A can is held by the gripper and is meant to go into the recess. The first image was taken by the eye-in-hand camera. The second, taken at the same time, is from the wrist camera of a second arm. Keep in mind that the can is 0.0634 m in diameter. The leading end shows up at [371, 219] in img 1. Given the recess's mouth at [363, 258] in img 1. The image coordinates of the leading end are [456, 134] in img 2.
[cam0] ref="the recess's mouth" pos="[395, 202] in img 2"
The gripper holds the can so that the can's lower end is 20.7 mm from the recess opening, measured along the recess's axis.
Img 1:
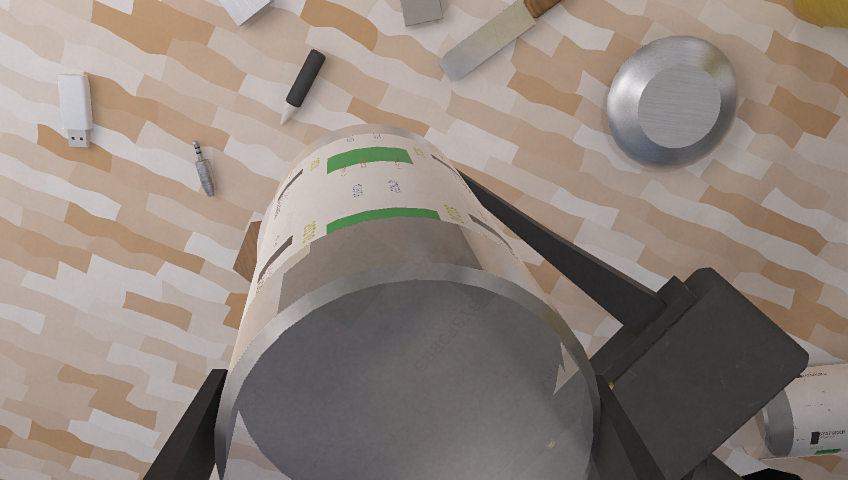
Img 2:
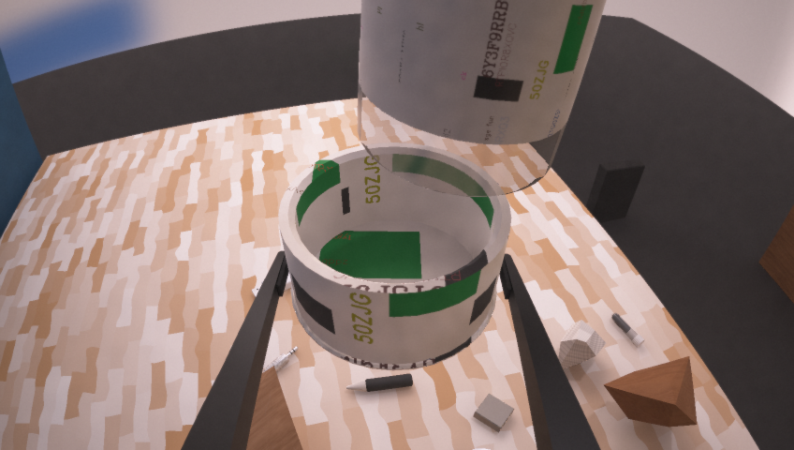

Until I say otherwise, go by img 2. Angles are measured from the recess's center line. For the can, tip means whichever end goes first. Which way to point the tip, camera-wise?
Toward the camera.

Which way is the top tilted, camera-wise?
Toward the camera.

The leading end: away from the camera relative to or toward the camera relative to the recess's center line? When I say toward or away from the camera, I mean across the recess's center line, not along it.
away

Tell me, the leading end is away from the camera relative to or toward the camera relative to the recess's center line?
away

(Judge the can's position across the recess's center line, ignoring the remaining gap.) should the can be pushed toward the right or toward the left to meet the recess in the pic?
toward the left

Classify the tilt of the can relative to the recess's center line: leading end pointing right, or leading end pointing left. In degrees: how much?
left, 4.2°

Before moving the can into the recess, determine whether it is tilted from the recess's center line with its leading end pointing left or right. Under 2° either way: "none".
left
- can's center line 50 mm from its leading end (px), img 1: [382, 275]
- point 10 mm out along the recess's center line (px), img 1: [361, 268]
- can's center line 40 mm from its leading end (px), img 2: [478, 16]
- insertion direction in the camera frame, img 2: [-0.01, 0.75, 0.66]
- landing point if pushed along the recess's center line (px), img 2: [450, 185]
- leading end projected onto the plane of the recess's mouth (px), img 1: [374, 202]

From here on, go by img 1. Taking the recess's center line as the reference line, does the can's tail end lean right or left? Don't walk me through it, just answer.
right

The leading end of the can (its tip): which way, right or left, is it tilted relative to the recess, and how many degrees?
Left, 5.8°
